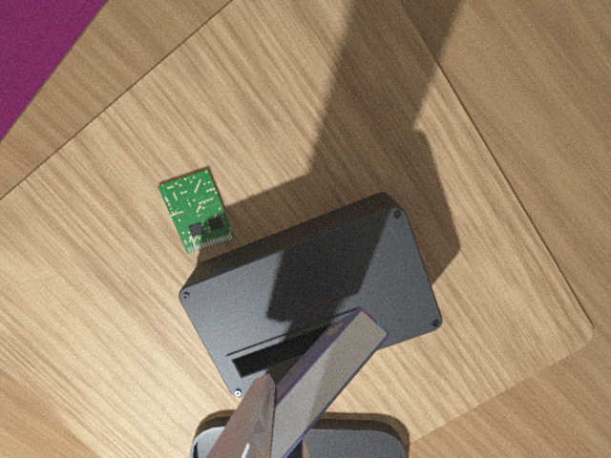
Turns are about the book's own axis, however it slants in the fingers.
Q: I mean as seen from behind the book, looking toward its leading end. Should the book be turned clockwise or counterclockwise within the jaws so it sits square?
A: Clockwise

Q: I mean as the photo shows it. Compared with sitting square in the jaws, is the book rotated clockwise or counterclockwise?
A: Counterclockwise
